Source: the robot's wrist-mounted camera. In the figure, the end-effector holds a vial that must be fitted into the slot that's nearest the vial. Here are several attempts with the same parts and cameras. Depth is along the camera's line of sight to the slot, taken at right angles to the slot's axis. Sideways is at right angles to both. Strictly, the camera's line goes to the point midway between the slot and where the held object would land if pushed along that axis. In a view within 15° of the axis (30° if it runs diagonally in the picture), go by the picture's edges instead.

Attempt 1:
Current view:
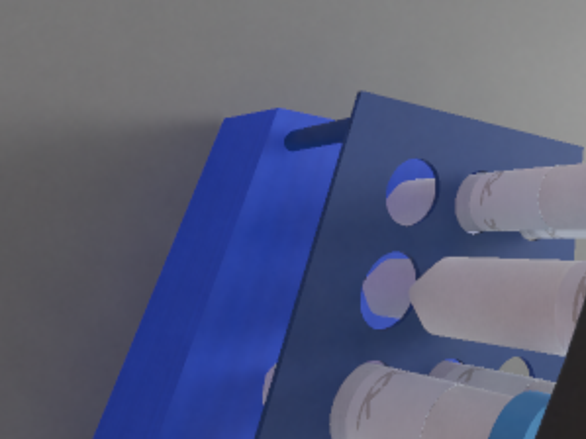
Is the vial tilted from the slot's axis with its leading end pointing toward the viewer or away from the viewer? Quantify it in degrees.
0°
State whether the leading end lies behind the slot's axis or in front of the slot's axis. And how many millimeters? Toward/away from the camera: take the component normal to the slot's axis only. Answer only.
0.0 mm

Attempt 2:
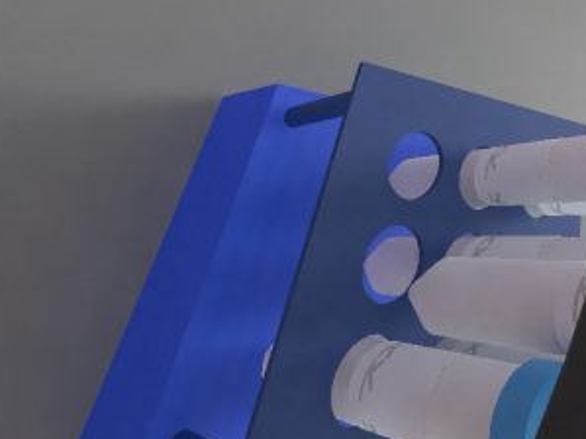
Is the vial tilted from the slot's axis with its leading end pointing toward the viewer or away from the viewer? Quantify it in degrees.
0°
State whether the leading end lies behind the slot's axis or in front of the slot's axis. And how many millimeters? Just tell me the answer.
Behind, 4.0 mm

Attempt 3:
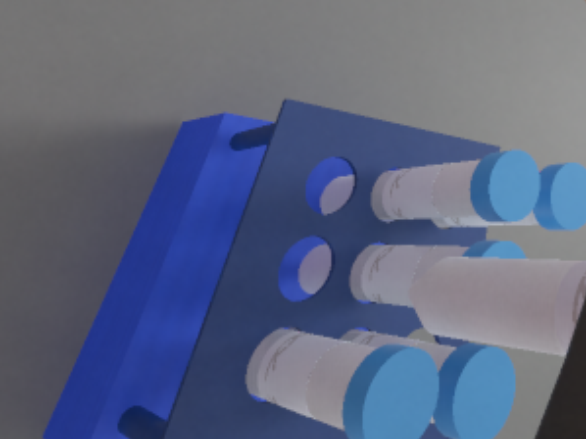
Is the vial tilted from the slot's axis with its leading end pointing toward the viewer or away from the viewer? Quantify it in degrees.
Toward, 1°
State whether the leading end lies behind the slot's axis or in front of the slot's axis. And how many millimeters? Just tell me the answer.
Behind, 1.9 mm

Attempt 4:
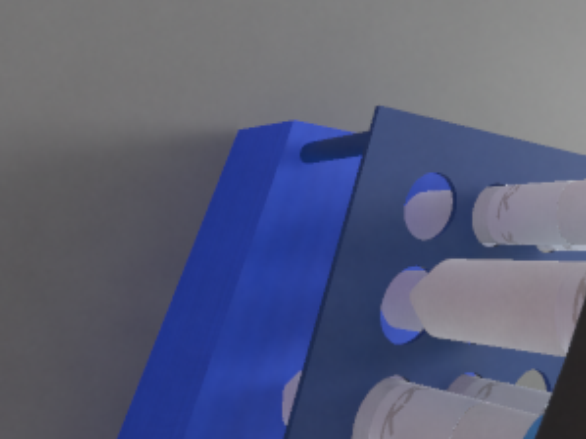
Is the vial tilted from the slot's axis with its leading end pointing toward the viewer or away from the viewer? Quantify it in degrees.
0°
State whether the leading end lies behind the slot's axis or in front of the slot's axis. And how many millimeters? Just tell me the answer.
In front, 4.0 mm

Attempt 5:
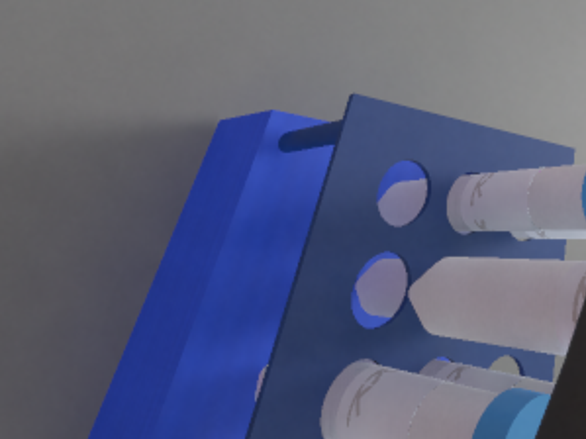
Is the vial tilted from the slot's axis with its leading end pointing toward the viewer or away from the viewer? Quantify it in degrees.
0°

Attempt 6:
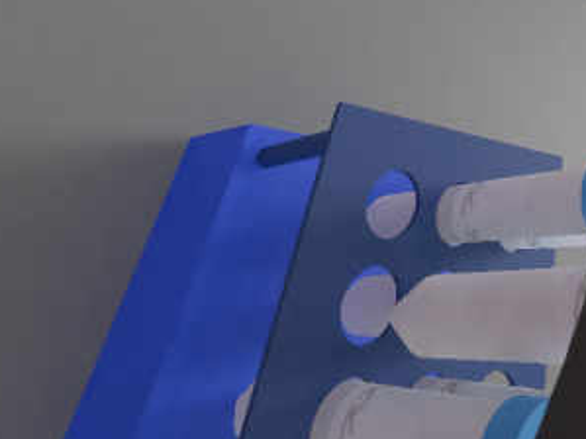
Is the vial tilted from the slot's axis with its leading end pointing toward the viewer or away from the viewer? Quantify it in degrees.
Toward, 1°
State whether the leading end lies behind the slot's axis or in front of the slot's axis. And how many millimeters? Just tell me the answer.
In front, 1.3 mm

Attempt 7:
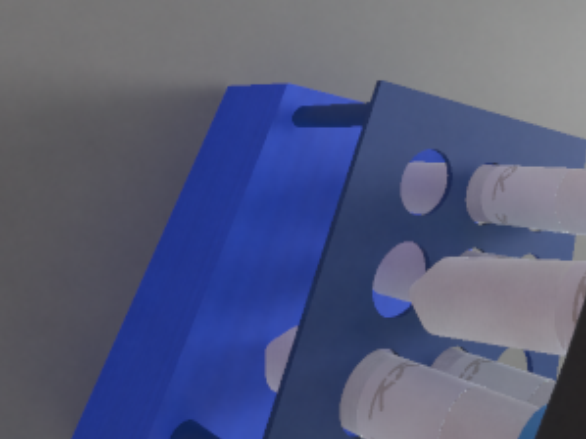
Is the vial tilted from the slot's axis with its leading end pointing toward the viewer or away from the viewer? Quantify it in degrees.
Away, 5°
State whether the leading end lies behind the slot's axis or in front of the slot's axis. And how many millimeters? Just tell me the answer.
In front, 1.2 mm

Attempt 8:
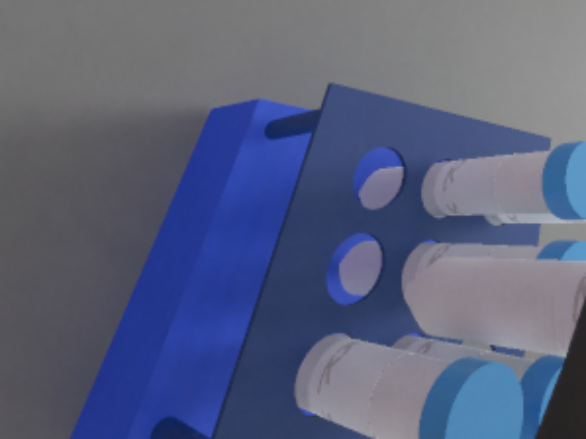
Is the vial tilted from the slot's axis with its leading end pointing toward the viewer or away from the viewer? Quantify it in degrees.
Toward, 2°
